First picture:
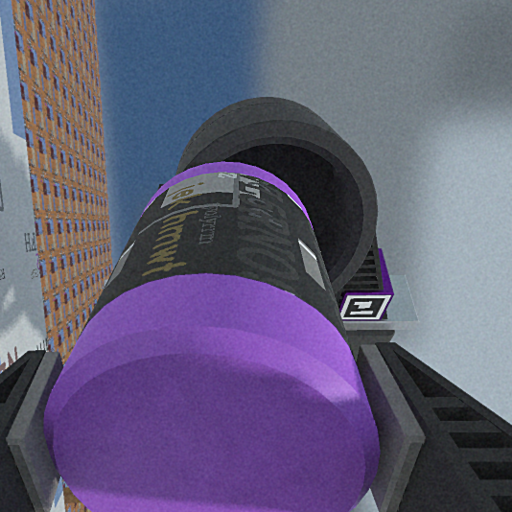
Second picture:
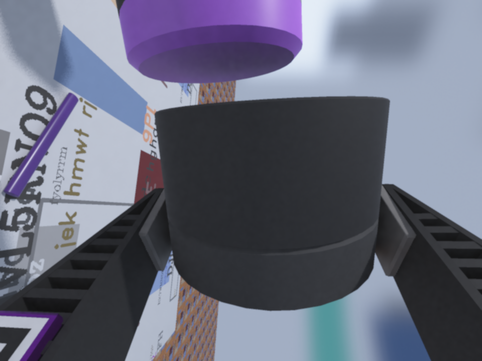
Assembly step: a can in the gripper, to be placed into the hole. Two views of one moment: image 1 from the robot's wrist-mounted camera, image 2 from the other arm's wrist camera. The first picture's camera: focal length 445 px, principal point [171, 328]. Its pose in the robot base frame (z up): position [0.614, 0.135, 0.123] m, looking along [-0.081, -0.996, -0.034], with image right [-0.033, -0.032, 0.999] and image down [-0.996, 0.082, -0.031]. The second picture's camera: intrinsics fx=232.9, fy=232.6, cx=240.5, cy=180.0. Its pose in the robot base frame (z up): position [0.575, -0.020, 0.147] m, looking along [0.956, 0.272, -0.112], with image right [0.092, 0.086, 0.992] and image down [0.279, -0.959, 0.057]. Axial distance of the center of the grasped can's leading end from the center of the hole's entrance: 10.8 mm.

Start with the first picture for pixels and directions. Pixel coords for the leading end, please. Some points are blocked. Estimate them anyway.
[222, 248]

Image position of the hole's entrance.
[267, 233]

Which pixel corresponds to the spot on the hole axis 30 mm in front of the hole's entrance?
[280, 289]

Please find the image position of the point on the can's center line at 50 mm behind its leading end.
[210, 385]

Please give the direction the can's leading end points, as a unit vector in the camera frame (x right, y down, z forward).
[0.13, -0.57, 0.81]

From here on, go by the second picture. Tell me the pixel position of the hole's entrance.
[265, 109]

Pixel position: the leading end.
[218, 68]

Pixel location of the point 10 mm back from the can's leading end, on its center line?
[213, 25]

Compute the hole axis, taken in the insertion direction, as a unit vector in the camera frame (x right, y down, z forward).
[0.05, 0.97, 0.24]

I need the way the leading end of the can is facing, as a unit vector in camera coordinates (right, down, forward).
[0.09, 0.97, 0.23]

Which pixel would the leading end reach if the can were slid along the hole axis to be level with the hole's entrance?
[220, 111]

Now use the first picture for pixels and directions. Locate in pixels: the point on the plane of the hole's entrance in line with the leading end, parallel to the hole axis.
[222, 231]

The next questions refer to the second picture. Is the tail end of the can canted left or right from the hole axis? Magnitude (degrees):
left, 3 degrees

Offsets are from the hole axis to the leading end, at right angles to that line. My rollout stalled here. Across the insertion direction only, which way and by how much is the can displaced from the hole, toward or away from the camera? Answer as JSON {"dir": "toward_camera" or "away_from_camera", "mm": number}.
{"dir": "away_from_camera", "mm": 2}

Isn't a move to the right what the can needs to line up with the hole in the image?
Yes

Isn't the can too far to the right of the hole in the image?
No
